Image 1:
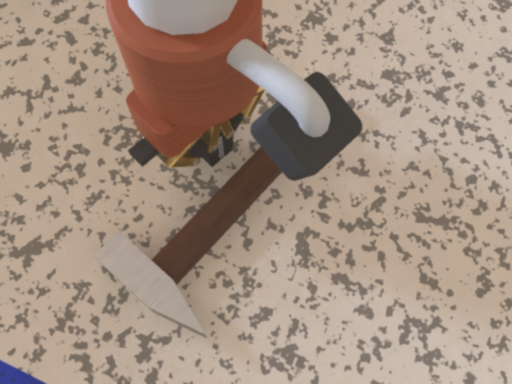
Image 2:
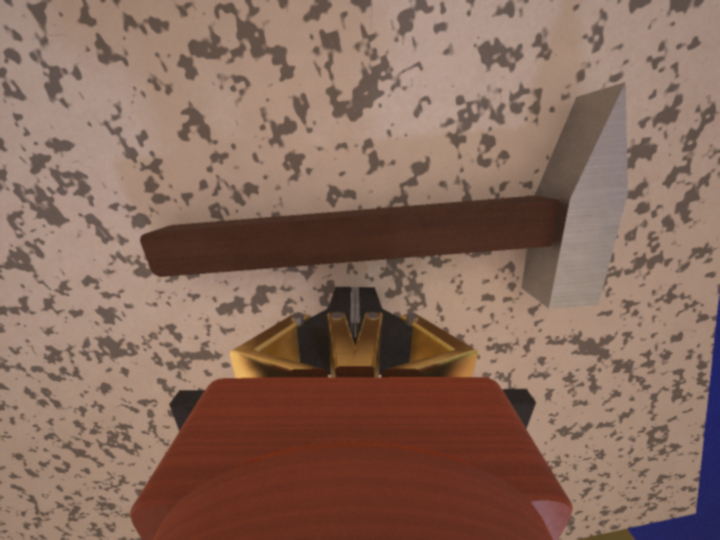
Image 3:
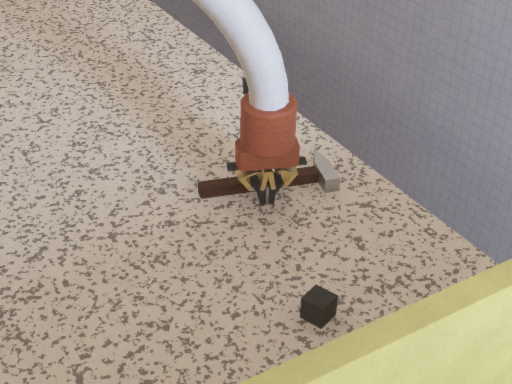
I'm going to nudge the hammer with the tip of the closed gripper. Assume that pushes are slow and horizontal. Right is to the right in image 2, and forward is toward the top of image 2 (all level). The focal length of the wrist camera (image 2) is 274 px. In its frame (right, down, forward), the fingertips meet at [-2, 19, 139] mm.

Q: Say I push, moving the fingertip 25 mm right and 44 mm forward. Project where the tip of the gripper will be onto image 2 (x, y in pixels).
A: [410, 219]

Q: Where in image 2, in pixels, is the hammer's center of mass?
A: [544, 227]

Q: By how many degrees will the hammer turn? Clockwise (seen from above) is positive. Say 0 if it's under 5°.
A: 23
